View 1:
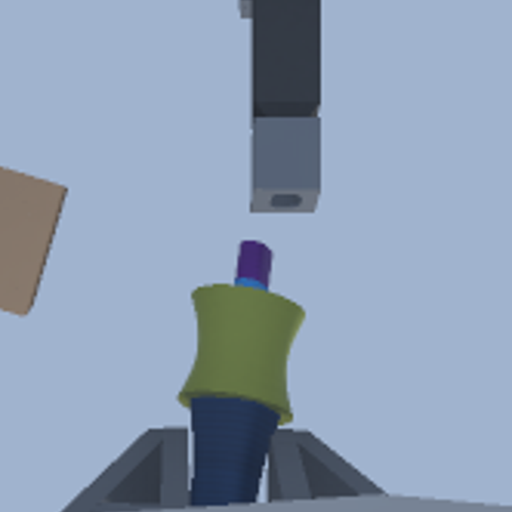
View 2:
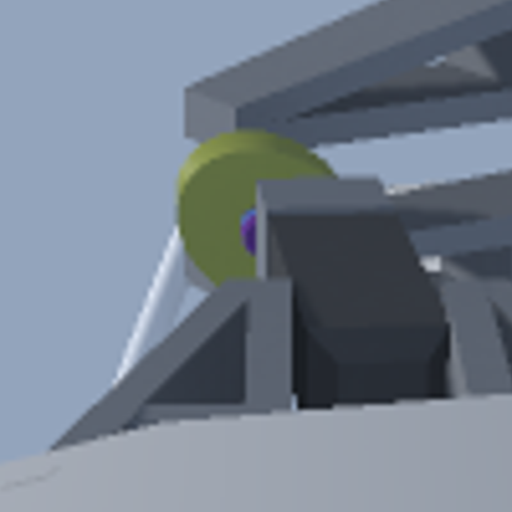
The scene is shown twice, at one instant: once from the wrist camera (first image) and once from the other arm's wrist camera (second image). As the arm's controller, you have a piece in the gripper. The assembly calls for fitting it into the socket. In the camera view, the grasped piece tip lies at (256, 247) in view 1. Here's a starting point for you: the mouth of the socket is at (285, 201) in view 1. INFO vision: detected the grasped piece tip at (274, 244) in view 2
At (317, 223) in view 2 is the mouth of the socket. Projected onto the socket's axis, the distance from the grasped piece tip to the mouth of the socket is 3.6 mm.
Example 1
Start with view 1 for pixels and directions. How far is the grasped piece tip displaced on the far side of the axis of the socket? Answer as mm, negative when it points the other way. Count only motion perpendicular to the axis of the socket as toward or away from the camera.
+2
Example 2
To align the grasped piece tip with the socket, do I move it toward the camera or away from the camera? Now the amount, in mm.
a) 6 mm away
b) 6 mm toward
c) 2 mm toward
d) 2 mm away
c
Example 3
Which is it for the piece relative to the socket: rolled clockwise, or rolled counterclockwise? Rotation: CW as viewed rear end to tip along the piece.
counterclockwise
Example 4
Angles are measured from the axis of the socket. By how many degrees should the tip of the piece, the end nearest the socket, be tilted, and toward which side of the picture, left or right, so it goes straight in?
7° to the left
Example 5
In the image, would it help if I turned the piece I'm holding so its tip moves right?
No
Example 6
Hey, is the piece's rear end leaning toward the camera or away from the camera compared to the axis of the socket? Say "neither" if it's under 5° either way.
neither
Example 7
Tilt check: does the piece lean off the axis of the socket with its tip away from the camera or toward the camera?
away
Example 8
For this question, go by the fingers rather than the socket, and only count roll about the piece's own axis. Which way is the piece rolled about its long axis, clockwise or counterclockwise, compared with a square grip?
counterclockwise
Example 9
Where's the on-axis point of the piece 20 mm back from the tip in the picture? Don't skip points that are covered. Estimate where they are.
(227, 469)
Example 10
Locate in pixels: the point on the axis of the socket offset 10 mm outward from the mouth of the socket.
(285, 313)
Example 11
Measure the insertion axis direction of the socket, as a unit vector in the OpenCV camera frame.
[0.01, -0.98, 0.19]
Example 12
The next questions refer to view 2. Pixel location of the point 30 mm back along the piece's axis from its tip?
(256, 173)
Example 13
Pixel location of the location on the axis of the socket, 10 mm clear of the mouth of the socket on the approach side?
(299, 178)
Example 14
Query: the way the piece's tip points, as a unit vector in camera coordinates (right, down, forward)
[0.04, 0.14, -0.99]
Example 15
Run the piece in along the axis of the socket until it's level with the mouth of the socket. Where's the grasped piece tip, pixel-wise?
(280, 262)
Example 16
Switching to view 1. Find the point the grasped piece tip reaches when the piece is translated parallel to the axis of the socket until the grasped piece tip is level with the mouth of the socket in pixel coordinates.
(256, 207)
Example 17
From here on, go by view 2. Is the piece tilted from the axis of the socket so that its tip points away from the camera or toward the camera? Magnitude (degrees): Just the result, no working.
toward, 8°
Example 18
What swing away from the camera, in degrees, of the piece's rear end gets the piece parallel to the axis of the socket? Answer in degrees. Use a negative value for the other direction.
-8
